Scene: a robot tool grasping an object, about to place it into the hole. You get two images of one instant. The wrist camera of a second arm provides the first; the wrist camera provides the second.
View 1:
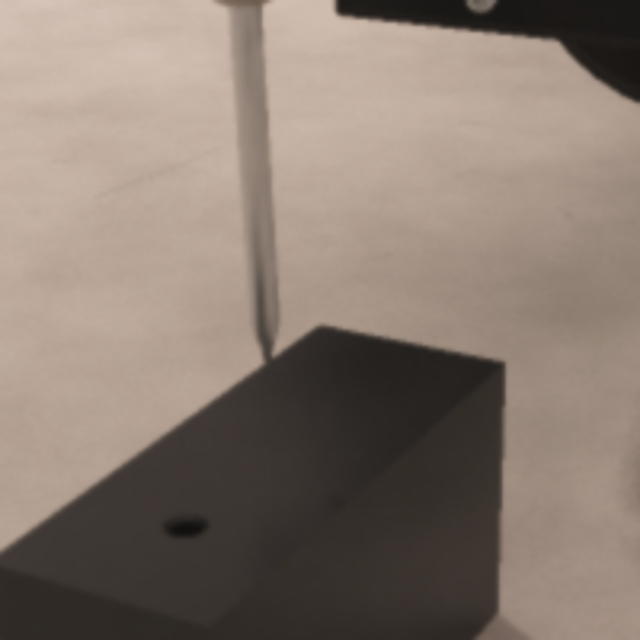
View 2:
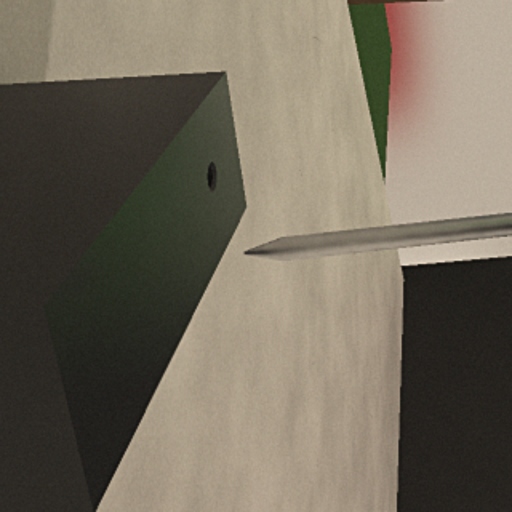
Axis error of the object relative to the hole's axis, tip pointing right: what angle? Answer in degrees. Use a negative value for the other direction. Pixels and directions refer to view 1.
1
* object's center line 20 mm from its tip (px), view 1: (255, 171)
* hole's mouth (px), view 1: (186, 526)
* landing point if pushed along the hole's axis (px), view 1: (270, 441)

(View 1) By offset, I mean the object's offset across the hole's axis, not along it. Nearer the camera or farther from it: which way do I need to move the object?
Nearer the camera.
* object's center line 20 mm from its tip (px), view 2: (407, 235)
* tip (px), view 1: (267, 364)
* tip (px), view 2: (244, 253)
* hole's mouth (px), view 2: (212, 176)
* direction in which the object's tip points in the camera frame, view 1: [0.02, 0.86, 0.50]
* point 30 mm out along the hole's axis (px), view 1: (166, 216)
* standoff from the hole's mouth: 8.5 mm
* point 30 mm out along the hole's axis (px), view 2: (424, 160)

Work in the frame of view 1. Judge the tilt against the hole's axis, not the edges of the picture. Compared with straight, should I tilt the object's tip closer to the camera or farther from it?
Closer to the camera.

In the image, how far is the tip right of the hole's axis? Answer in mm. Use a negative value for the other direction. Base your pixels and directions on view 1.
8.5

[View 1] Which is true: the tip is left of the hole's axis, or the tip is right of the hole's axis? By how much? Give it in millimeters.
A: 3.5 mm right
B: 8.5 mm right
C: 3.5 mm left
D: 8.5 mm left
B
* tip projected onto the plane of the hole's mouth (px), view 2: (172, 259)
